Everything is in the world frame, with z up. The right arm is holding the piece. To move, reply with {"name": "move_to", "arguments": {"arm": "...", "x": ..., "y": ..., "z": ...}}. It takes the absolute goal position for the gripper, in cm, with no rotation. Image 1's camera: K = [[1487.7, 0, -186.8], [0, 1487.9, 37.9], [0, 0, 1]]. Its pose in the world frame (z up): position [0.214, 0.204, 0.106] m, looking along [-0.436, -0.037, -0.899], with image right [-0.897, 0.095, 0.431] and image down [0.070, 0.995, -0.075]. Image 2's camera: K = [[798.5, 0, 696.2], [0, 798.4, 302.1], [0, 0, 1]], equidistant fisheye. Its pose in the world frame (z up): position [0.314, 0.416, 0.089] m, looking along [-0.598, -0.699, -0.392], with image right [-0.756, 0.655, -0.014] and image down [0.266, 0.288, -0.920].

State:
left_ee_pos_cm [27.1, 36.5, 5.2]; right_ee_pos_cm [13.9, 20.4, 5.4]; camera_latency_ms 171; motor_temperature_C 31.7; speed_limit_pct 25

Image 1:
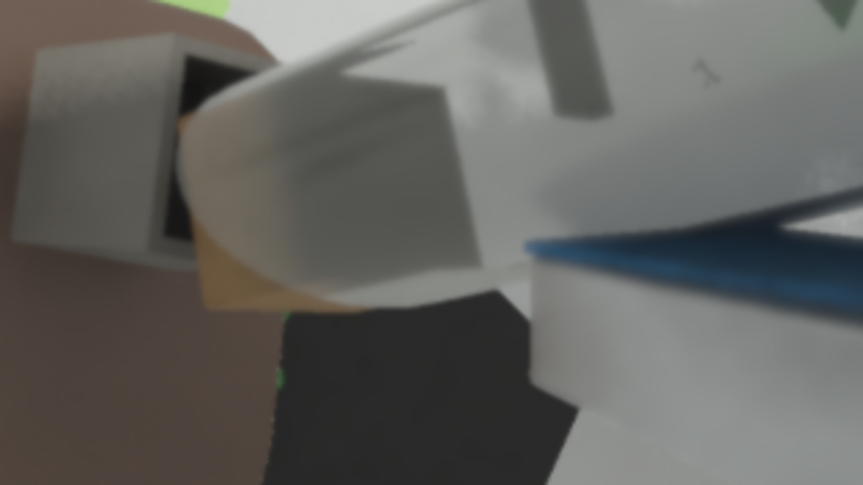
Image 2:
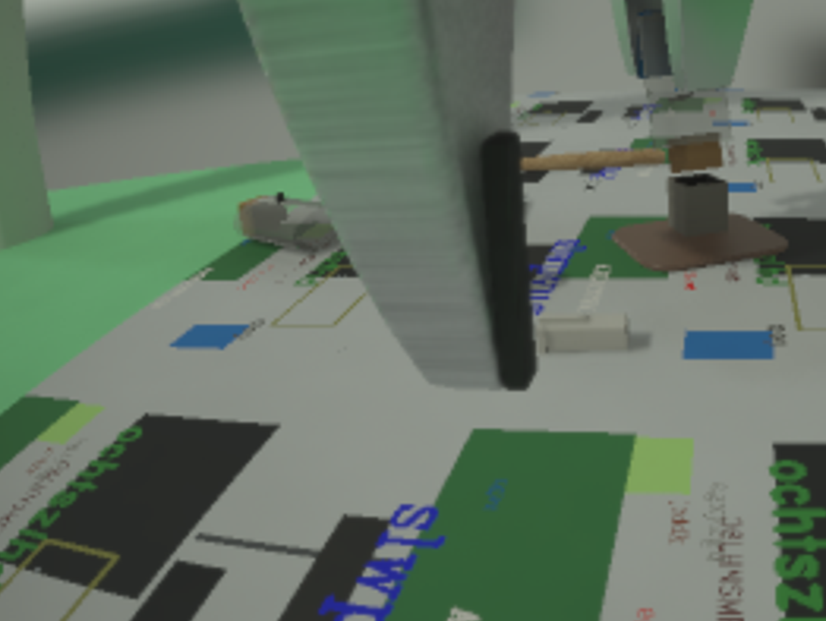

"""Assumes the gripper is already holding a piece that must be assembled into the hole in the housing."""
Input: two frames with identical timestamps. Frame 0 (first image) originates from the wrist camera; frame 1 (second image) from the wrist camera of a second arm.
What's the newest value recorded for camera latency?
171 ms

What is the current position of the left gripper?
[27.1, 36.5, 5.2]

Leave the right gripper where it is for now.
{"name": "move_to", "arguments": {"arm": "right", "x": 13.9, "y": 20.4, "z": 5.4}}

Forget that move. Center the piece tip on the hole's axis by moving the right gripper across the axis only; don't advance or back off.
{"name": "move_to", "arguments": {"arm": "right", "x": 13.6, "y": 20.0, "z": 5.4}}
